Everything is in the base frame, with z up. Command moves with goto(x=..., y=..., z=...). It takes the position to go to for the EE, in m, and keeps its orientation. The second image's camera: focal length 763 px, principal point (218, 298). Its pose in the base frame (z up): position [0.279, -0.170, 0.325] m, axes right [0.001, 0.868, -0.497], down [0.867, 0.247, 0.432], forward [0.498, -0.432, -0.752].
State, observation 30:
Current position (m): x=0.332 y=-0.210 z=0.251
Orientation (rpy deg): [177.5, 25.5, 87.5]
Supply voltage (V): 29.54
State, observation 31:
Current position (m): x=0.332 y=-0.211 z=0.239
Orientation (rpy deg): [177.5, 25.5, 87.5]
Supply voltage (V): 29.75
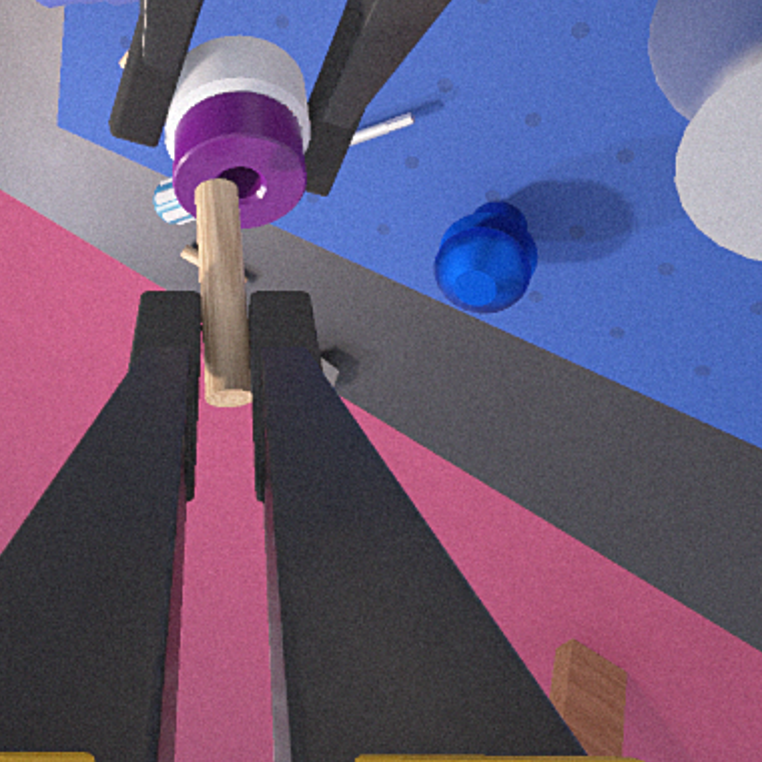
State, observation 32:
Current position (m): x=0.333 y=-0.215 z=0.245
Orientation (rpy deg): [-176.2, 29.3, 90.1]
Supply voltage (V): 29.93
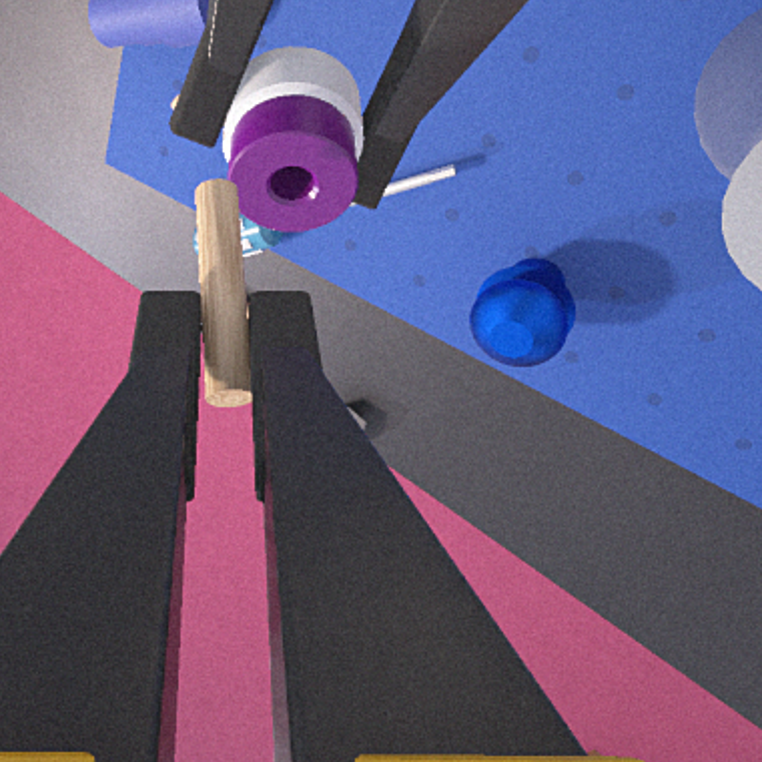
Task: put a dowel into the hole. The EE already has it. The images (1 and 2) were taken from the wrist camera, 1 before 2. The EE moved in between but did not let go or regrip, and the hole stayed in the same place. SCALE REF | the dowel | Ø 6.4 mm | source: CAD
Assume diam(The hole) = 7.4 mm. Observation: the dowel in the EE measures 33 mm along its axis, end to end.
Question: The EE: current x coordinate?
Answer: 0.333
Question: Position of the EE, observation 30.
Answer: x=0.332 y=-0.210 z=0.251
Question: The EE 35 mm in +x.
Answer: goto(x=0.368, y=-0.215, z=0.245)
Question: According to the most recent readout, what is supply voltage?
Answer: 29.93 V
